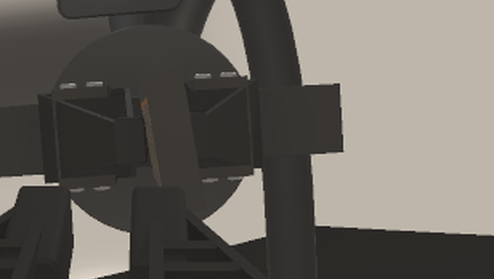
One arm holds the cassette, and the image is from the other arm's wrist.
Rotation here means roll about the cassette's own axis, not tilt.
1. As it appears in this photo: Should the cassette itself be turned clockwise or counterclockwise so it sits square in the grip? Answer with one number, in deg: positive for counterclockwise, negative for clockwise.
-6
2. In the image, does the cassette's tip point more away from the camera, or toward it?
toward
